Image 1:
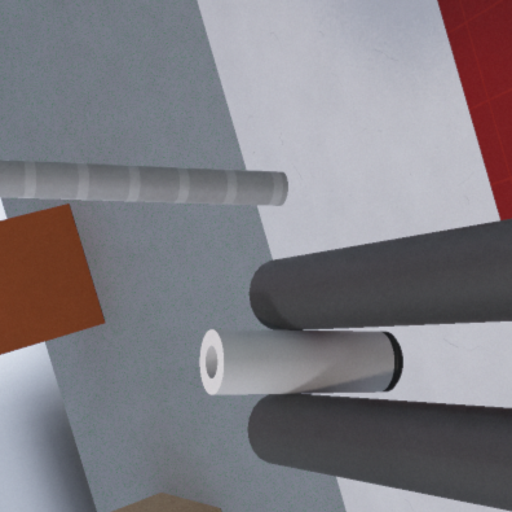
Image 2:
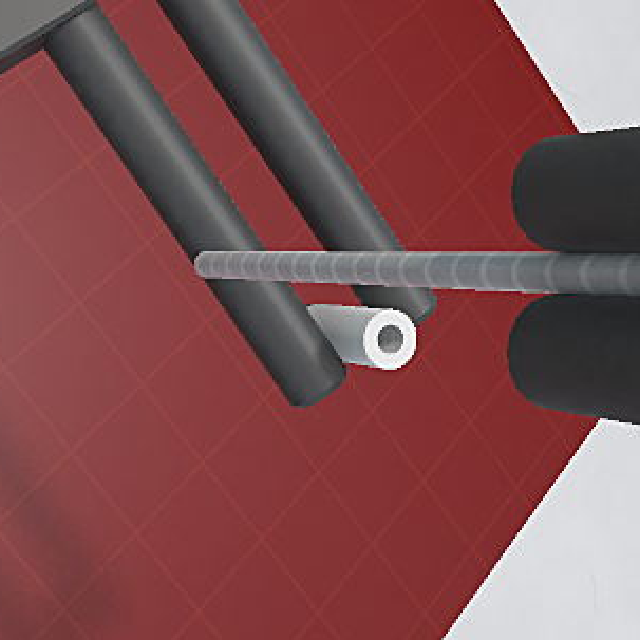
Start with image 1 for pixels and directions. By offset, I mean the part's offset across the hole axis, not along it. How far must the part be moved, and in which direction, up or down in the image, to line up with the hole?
25.0 mm down

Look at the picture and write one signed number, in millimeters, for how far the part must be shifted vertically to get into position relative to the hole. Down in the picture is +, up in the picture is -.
+25.0 mm

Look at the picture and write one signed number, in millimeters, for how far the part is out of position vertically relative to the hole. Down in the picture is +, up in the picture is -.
-25.0 mm

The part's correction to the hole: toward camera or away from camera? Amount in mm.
Away from camera, 29.4 mm.

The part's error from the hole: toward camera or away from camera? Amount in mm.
Toward camera, 29.4 mm.
